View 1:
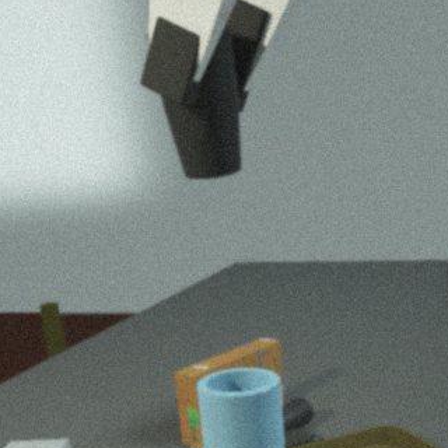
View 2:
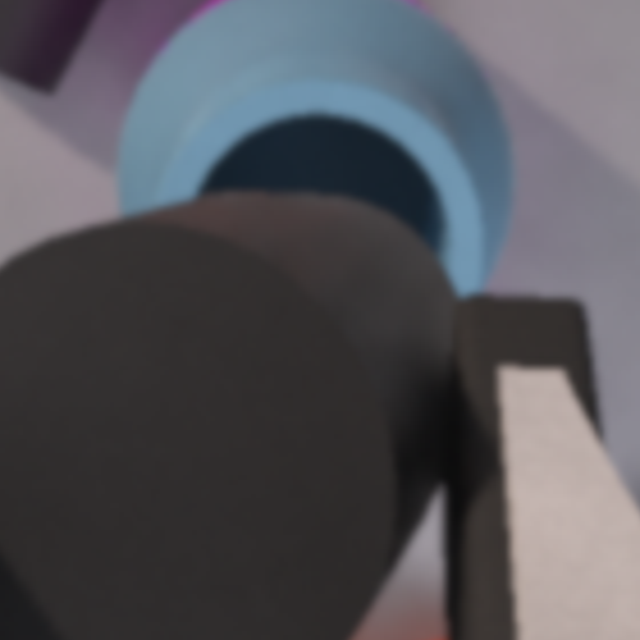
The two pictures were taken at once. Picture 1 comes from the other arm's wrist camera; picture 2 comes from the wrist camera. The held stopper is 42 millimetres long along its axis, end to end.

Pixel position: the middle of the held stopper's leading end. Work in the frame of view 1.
(213, 171)
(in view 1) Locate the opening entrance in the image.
(238, 380)
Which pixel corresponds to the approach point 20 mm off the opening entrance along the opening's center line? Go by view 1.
(234, 329)
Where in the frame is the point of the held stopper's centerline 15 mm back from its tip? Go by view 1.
(205, 124)
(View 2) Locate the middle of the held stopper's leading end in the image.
(321, 346)
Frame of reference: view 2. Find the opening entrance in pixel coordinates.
(317, 247)
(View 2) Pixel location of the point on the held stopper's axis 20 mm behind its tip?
(248, 401)
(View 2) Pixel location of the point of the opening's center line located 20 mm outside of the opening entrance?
(318, 276)
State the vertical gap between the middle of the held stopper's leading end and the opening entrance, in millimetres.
74.6
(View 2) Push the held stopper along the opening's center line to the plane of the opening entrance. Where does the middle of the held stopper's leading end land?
(318, 216)
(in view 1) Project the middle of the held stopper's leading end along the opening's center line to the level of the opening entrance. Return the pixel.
(232, 380)
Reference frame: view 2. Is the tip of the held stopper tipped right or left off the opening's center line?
Right
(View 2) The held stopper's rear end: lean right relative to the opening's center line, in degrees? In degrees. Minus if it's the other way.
-12
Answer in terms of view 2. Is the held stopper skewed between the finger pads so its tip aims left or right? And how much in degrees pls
12° right
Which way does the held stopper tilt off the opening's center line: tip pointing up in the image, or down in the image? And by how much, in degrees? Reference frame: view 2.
0°
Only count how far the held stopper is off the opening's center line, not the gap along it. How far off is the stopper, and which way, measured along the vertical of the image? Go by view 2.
2.8 mm toward the top
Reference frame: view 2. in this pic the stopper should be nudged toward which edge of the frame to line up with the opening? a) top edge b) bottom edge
b
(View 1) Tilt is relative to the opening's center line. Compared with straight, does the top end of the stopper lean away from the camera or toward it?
toward
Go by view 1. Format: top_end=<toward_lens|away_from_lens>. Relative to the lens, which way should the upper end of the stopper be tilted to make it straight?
top_end=away_from_lens
